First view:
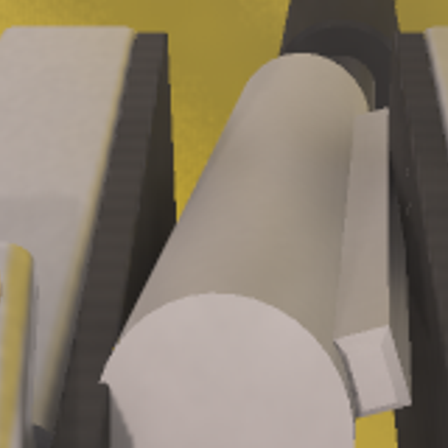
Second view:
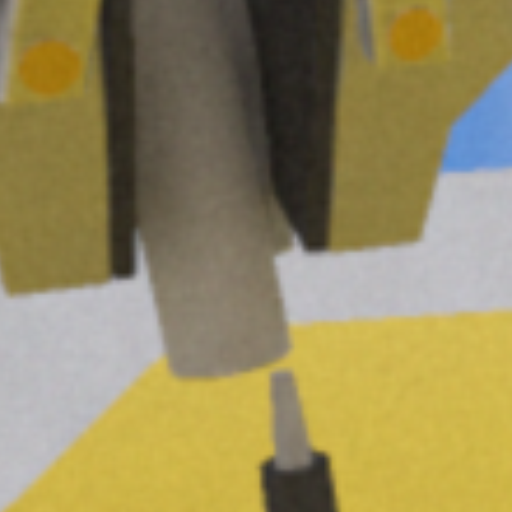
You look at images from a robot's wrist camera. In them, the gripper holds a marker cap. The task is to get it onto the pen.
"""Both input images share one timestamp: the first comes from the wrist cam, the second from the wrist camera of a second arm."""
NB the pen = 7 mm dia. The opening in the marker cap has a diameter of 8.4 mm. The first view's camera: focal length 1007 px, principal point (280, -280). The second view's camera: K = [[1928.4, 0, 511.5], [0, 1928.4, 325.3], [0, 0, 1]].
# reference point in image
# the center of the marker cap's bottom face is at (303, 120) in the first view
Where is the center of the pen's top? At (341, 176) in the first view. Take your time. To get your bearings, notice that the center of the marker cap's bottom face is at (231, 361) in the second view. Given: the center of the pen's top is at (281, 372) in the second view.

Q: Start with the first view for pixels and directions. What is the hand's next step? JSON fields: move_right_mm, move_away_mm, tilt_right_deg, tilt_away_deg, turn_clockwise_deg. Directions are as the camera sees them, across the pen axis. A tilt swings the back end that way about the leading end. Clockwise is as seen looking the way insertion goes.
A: {"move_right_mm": 3.4, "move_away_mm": 4.5, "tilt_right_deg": 3, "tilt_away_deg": 3, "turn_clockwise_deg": 0}
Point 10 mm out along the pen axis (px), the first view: (341, 235)
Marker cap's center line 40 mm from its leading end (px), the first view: (227, 411)
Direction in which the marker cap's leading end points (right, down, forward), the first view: [0.10, 0.08, 0.99]
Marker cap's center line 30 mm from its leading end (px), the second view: (160, 26)
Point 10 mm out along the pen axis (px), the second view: (265, 262)
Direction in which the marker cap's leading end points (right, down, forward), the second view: [0.17, 0.96, 0.24]
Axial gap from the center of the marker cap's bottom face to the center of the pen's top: 0.5 mm
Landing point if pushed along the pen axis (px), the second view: (232, 367)
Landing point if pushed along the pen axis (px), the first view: (303, 118)
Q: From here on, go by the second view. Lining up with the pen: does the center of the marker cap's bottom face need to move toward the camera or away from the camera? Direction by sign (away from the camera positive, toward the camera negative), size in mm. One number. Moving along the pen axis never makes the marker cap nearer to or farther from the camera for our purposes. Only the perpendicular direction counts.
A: -3.9
